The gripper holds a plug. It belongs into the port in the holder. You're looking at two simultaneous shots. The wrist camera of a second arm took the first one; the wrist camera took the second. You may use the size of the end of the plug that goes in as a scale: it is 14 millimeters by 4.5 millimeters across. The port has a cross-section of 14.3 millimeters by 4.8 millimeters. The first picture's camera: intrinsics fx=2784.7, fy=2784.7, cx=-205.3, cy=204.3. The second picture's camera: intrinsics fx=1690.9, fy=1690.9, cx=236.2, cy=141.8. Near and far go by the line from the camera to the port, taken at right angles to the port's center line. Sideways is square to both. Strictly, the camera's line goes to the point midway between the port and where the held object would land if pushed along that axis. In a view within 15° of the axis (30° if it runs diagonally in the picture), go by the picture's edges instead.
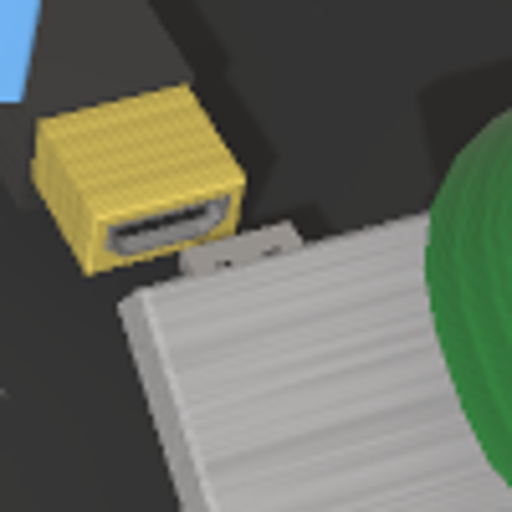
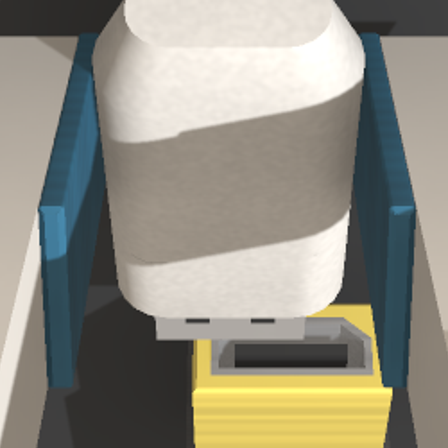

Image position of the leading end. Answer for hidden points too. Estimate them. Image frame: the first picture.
(232, 247)

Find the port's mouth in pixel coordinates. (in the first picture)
(167, 228)

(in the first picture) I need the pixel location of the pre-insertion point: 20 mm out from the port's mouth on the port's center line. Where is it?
(240, 351)

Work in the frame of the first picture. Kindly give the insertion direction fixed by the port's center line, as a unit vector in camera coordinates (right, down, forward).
[-0.33, -0.69, 0.64]

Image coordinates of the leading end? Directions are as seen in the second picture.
(230, 320)

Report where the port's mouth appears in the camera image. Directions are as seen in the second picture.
(291, 346)

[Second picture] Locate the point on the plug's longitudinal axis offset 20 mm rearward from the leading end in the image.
(229, 209)

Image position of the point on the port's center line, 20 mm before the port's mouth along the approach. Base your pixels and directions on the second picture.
(297, 241)

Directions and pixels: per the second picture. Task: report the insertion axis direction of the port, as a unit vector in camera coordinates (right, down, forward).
[0.00, 0.57, 0.82]

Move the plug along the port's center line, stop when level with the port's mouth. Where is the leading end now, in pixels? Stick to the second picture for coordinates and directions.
(230, 345)

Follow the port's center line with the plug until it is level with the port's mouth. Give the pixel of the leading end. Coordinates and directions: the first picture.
(213, 216)

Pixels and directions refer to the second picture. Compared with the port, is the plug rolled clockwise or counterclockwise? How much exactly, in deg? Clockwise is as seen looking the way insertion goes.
0°

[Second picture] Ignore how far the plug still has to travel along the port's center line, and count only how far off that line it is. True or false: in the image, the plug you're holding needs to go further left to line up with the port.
False

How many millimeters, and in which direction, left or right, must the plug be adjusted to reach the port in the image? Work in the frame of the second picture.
6.0 mm, right
